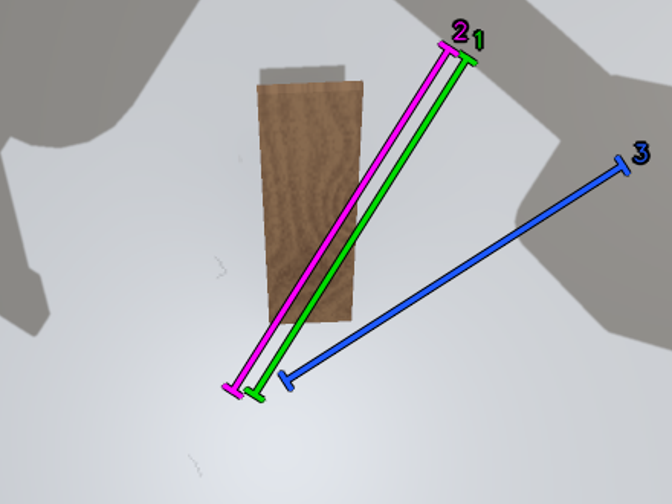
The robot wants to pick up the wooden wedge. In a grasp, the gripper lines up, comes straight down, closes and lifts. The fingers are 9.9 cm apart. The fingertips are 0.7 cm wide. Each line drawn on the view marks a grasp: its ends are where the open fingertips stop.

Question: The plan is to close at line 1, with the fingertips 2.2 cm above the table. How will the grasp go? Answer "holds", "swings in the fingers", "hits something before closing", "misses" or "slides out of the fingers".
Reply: slides out of the fingers
